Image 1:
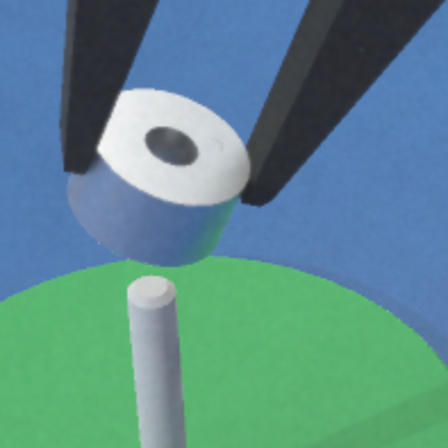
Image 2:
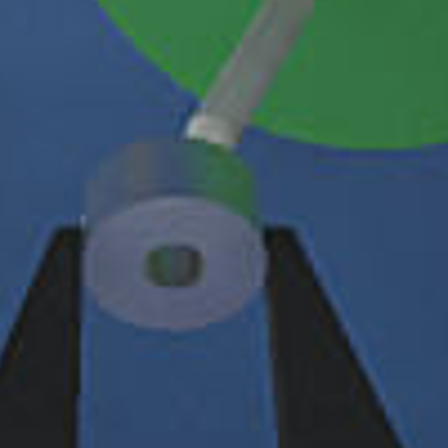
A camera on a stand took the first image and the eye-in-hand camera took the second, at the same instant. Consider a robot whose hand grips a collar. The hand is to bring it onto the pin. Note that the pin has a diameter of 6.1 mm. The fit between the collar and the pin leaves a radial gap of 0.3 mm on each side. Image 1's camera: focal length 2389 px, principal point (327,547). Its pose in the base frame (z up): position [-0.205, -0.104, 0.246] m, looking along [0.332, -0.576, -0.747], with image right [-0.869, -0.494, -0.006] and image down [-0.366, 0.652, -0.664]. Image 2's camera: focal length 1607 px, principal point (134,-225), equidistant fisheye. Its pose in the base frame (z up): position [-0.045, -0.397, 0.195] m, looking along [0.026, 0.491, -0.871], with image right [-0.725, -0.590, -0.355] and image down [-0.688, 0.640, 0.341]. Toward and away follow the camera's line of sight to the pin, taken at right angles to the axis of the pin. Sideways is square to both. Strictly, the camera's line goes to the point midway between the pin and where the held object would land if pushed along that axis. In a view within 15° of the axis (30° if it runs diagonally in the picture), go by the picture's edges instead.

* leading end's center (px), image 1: (144,210)
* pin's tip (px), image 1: (150,286)
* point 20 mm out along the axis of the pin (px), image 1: (140,160)
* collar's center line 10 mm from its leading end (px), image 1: (170,149)
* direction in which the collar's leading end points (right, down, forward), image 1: [-0.36, 0.61, 0.71]
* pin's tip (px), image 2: (208,141)
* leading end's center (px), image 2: (172,201)
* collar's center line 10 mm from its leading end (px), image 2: (174,263)
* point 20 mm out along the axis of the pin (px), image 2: (148,239)
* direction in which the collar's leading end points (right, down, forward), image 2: [0.00, -0.43, 0.90]
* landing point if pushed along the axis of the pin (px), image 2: (208,142)
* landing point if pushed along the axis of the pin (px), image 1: (150,287)
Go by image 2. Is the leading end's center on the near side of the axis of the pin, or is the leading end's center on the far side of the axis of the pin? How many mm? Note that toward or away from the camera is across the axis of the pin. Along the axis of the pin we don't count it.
0 mm
